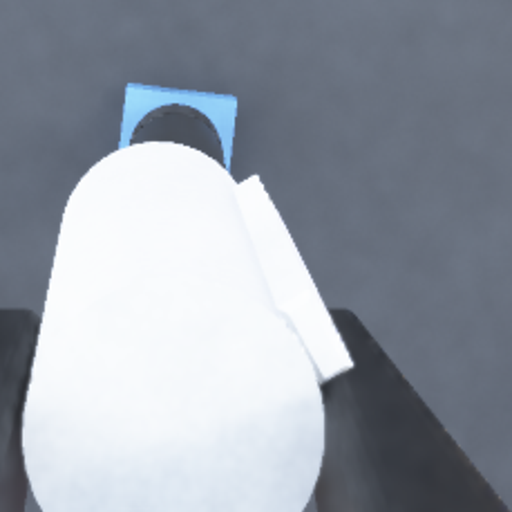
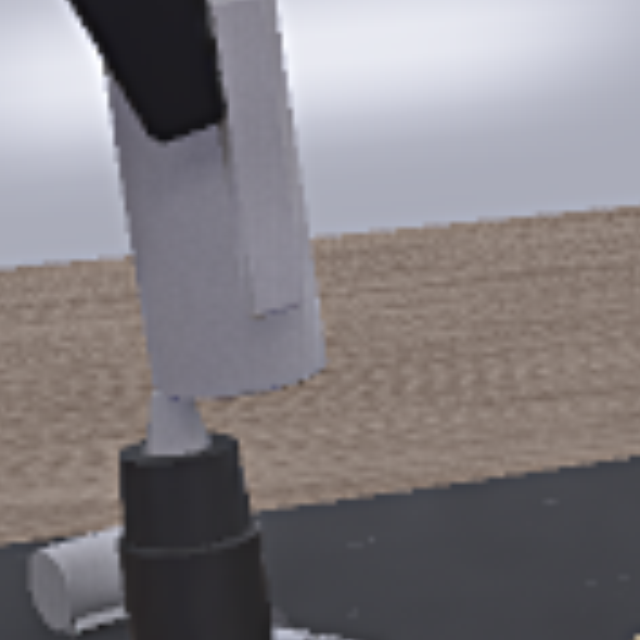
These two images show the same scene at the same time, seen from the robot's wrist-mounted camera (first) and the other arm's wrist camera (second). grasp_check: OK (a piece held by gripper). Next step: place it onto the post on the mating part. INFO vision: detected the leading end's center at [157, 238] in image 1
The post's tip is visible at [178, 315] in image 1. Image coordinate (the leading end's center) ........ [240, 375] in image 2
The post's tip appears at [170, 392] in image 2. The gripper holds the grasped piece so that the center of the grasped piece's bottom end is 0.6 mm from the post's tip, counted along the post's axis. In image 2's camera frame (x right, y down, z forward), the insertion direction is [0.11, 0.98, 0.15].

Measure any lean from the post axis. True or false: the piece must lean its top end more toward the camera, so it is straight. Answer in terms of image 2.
False

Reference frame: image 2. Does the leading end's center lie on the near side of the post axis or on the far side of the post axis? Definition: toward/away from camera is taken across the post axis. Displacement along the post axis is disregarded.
far side

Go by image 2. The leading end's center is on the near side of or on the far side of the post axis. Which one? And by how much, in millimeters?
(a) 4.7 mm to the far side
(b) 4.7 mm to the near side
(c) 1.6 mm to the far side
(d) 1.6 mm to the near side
c

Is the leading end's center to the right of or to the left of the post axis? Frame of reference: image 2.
right

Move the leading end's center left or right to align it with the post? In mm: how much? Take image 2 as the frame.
7.7 mm left
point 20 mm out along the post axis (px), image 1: [180, 394]
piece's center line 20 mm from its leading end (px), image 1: [163, 309]
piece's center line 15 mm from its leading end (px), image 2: [220, 240]
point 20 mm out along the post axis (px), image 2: [148, 208]
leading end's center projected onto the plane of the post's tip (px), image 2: [241, 380]
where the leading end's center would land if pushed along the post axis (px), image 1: [157, 237]

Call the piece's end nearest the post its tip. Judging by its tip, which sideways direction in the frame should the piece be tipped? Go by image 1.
Right

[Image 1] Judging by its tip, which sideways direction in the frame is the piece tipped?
Left
